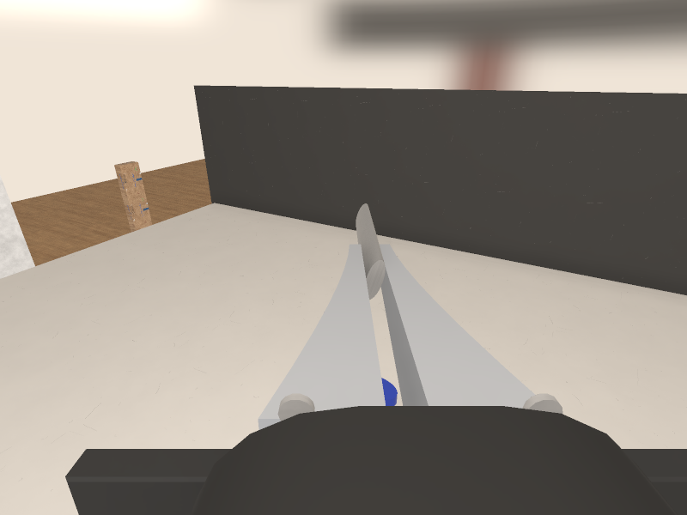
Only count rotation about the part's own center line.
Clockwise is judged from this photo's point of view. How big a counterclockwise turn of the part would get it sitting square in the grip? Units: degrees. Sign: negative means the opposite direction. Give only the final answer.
17
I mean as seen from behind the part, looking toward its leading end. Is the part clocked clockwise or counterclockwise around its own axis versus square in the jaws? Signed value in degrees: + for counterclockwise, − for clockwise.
-17
